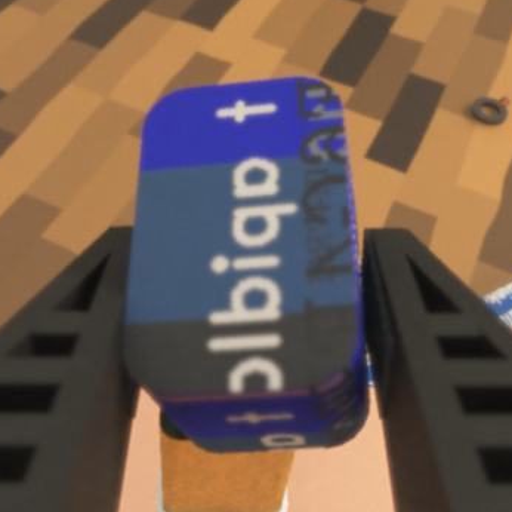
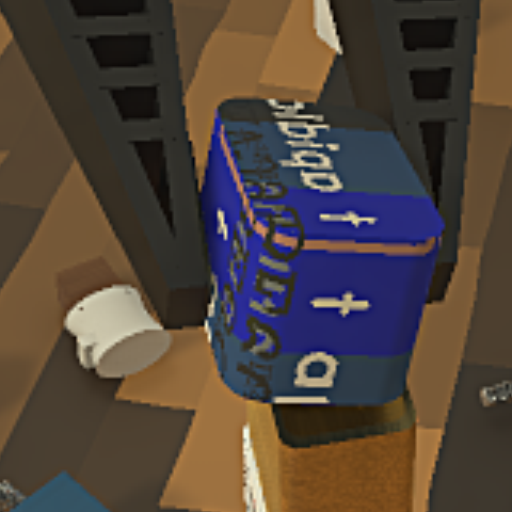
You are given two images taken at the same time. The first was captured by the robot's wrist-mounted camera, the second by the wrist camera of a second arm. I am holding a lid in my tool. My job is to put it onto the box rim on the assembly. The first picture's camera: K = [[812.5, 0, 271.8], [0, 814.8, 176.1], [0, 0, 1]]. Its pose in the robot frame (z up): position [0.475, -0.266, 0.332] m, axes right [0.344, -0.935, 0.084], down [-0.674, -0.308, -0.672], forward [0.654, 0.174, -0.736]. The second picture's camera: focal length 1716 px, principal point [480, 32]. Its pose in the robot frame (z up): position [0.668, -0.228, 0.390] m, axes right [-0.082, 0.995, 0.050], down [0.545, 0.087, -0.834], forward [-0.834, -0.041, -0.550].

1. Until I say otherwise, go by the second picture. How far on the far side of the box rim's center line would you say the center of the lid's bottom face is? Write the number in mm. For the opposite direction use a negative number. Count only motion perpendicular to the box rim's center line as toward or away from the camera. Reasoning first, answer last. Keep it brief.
The second picture: bottom at [291, 323], box rim at [327, 353]
The first picture: bottom at [272, 305], box rim at [233, 330]
Let g be the gap along the axis, d the offset away from the second picture's camera, and s the offset to the right in the second picture
s ≈ -4.1 mm
In the second picture it looks 3.3 mm out along the axis: 0.72 g + 0.7 d + 0.01 s = 3.3
In the first picture it looks 3.1 mm out along the axis: 0.53 g - 0.84 d + 0.12 s = 3.1
Solving: g = 5.5 mm, d = -0.8 mm
=> -0.8
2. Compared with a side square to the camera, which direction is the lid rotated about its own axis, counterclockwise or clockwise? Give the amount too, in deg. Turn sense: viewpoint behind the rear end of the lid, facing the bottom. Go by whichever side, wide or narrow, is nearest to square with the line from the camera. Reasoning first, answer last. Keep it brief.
Across its bottom, its midline runs from [202, 320] to [376, 327]
Square to the camera, that would run from [202, 305] to [379, 341]
So it's rolled about 18° counterclockwise
=> Counterclockwise, 18 degrees
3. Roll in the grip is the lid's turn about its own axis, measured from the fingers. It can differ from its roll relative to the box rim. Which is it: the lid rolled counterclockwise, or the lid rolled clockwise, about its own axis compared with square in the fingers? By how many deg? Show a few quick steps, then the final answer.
Across its bottom, its midline runs from [202, 320] to [376, 327]
Square in the fingers, that would run from [202, 319] to [376, 327]
So it's rolled about 1° counterclockwise
=> Counterclockwise, 1 degree
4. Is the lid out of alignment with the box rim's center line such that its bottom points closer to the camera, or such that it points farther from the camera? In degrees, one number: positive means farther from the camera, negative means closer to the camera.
-13
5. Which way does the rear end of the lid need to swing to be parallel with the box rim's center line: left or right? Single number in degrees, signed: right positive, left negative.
-11
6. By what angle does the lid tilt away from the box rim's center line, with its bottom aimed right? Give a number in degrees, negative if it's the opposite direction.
-11
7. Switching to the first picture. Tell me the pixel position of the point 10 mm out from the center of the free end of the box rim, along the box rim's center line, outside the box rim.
[238, 281]
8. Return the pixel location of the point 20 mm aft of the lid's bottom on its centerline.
[240, 220]
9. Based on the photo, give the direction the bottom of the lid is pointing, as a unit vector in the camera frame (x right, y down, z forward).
[0.15, 0.53, 0.84]
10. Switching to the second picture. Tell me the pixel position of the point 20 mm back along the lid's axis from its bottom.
[325, 166]
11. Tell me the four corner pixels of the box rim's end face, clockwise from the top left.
[241, 285], [367, 266], [421, 428], [282, 452]
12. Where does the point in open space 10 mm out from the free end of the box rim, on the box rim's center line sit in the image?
[327, 288]
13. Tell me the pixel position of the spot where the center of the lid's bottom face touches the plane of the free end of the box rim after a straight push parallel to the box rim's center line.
[291, 359]
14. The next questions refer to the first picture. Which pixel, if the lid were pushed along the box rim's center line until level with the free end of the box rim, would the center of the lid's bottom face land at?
[268, 331]
